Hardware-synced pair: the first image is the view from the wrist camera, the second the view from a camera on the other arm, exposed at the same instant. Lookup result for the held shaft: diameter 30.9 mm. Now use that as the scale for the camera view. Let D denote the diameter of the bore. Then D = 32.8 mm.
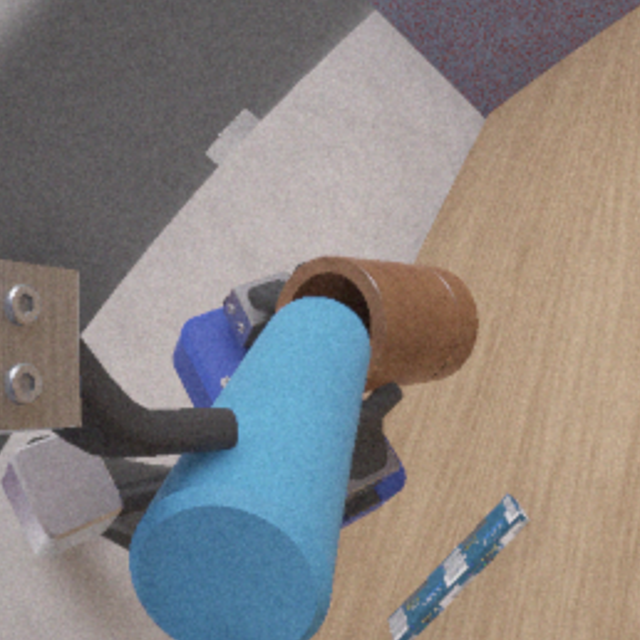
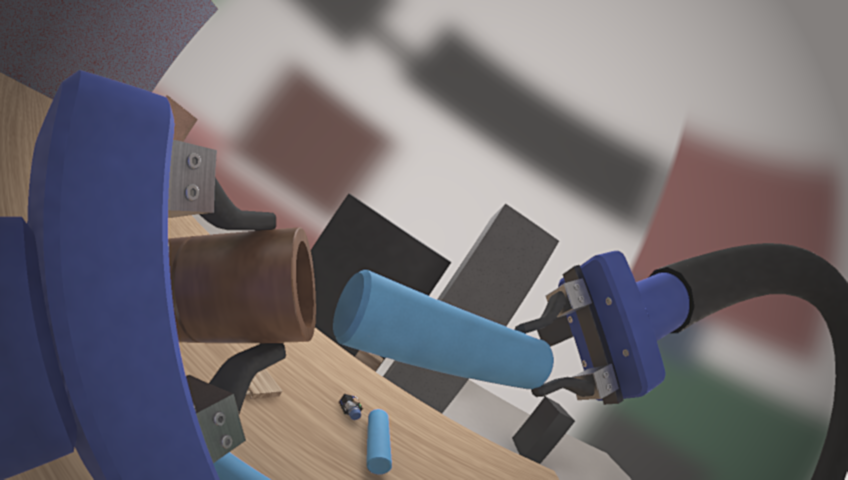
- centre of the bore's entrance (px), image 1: (326, 326)
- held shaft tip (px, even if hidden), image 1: (316, 349)
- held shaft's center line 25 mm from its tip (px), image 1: (304, 377)
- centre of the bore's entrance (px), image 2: (305, 284)
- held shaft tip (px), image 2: (347, 304)
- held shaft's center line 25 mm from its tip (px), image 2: (401, 324)
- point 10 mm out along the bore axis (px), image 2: (331, 282)
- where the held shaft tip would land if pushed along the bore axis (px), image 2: (309, 306)
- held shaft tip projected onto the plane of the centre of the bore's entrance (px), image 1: (347, 347)

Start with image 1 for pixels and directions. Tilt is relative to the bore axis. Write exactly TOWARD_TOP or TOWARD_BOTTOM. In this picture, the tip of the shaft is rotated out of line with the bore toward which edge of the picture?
TOWARD_TOP

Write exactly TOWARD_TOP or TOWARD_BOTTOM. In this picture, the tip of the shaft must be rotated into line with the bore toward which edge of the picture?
TOWARD_BOTTOM

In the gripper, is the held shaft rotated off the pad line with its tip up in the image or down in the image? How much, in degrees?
22 deg up

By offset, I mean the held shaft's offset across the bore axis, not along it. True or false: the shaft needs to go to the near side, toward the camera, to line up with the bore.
False

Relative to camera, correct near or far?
Far

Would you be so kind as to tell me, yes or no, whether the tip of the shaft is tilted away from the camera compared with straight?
Yes

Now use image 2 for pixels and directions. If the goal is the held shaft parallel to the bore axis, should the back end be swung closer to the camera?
yes

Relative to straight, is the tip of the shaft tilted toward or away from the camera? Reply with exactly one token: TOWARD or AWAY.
TOWARD
